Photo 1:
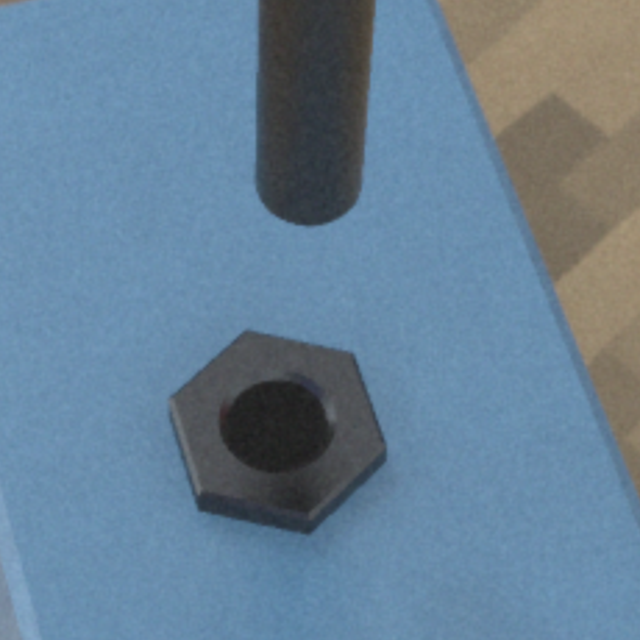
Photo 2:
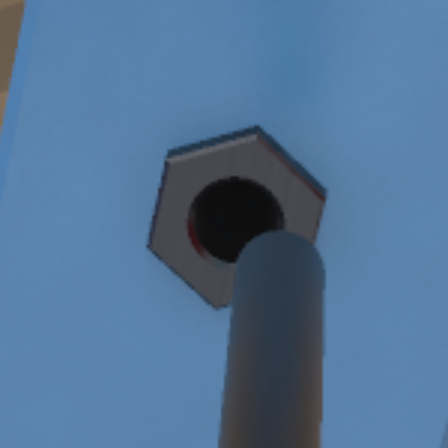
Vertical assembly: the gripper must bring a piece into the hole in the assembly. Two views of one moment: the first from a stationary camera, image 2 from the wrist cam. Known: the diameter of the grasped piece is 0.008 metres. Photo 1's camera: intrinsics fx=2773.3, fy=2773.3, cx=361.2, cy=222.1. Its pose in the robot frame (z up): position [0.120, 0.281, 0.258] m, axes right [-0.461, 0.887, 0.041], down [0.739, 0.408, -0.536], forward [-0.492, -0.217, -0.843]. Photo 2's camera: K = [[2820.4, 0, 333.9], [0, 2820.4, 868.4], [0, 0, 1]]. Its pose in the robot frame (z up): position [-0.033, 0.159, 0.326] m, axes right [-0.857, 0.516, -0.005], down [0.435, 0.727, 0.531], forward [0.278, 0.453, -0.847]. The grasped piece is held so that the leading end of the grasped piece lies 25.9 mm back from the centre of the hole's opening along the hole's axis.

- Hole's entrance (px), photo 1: (277, 420)
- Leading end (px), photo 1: (308, 180)
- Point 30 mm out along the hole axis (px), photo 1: (283, 222)
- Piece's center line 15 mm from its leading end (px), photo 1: (314, 63)
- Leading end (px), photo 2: (280, 274)
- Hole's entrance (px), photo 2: (235, 224)
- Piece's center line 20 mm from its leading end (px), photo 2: (274, 359)
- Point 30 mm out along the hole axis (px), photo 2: (224, 338)
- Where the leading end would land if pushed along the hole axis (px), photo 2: (285, 179)
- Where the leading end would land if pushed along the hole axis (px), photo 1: (300, 353)
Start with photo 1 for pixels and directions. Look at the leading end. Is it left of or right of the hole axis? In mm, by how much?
2 mm right
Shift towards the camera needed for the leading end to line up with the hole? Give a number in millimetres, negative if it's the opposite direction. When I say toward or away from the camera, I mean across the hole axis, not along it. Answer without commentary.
6
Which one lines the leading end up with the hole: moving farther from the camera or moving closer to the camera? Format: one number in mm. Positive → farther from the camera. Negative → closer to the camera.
-6
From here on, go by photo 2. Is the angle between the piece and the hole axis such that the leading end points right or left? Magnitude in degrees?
0°
